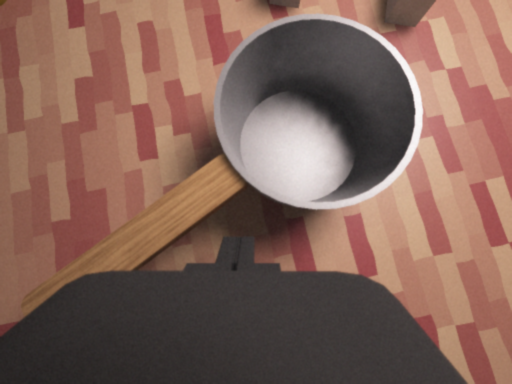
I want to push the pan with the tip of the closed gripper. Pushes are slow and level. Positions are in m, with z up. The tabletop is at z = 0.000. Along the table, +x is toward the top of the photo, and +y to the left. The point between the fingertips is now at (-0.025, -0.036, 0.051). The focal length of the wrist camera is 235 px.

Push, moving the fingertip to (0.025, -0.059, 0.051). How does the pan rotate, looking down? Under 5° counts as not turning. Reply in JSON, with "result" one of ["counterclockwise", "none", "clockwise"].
{"result": "none"}

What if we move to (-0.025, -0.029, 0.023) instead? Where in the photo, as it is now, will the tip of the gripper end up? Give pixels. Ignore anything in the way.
(231, 248)

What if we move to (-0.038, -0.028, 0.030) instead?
(230, 270)

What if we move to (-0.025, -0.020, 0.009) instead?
(222, 246)

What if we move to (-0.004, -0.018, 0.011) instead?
(220, 218)
